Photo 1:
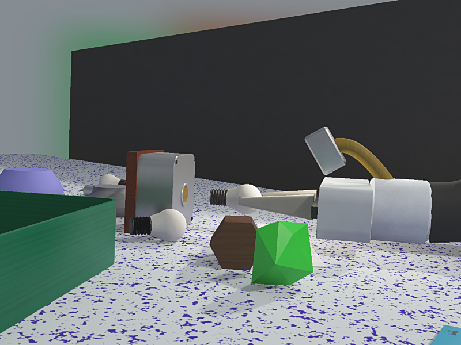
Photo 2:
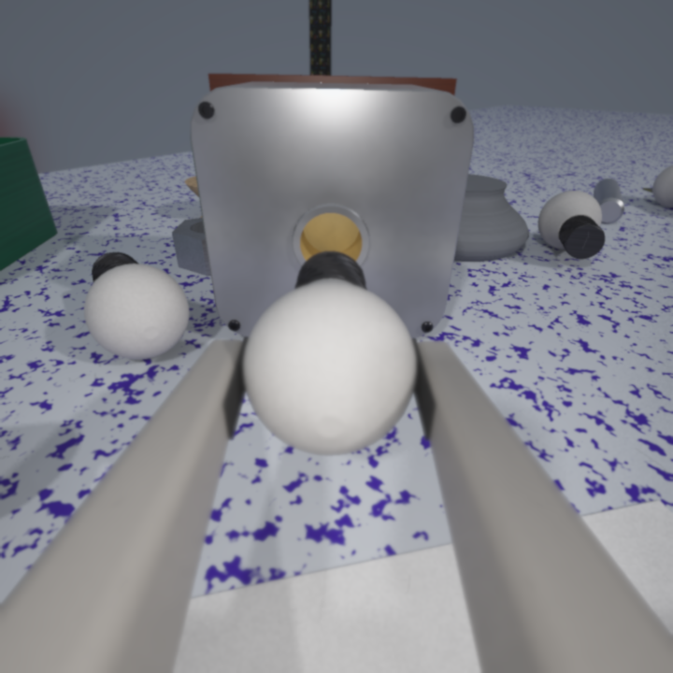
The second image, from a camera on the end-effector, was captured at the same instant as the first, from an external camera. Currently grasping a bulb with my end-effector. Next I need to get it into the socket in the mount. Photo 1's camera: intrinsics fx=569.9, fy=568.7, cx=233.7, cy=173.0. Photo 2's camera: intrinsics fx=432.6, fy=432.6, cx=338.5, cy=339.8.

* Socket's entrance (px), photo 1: (185, 194)
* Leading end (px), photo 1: (211, 196)
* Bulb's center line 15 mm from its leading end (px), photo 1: (226, 197)
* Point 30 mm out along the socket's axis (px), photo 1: (214, 197)
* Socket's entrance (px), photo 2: (331, 244)
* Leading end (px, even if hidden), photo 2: (330, 281)
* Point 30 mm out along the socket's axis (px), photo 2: (330, 287)
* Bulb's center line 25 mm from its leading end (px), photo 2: (330, 335)
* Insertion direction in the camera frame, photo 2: [-0.01, -0.53, 0.85]
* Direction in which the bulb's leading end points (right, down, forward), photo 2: [-0.01, -0.53, 0.85]
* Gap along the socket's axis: 26.8 mm
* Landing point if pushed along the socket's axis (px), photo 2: (331, 244)
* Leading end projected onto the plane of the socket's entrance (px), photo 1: (185, 194)
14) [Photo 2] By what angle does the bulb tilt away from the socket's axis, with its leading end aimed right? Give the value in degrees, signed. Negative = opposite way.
0
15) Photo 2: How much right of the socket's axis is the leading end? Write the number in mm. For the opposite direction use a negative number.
0.0
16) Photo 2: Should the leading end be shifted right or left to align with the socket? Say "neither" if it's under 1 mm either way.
neither
